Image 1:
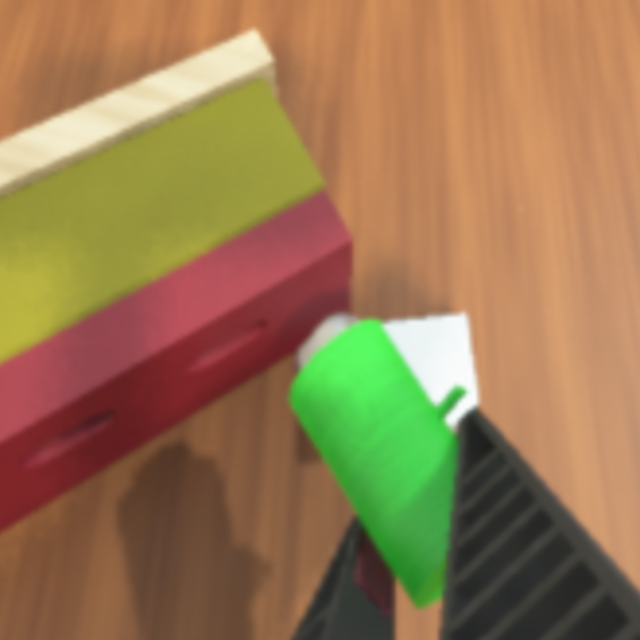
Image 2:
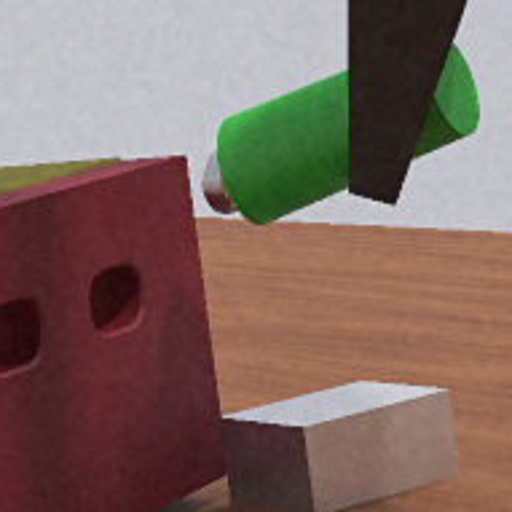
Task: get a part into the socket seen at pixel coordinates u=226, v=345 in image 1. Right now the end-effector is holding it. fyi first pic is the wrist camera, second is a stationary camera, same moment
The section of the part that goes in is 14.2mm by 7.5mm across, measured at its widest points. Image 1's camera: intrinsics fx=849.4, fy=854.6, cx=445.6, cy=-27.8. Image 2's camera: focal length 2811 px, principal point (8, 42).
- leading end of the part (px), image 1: (321, 339)
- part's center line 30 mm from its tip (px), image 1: (415, 485)
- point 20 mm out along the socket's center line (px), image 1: (272, 445)
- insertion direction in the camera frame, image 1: [-0.54, -0.70, 0.47]
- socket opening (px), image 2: (117, 299)
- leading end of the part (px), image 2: (216, 183)
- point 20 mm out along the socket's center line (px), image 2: (232, 293)
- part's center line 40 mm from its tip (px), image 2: (438, 90)
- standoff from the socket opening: 11.9 mm
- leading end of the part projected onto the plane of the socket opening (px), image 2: (150, 188)
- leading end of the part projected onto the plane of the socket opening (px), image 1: (291, 281)
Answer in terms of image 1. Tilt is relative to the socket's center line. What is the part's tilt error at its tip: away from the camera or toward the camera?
The tip is off by 16° away from the camera.
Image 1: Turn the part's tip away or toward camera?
toward
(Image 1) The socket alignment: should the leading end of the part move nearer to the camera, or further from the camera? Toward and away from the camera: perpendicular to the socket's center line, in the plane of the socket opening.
further
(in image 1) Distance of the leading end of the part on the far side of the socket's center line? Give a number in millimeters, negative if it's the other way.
-14.4
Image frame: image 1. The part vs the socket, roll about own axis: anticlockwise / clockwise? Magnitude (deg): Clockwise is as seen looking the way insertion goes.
anticlockwise, 30 deg
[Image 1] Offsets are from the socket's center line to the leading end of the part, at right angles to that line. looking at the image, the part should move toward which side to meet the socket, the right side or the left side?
the left side
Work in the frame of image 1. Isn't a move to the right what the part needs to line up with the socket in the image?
No
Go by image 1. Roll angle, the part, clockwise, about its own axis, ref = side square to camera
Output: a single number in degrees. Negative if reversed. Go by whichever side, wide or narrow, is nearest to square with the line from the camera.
-22
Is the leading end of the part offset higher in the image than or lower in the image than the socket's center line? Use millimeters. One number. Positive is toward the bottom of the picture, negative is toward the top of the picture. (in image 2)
-17.0
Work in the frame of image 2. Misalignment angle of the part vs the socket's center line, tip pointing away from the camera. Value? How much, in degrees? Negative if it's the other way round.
-1
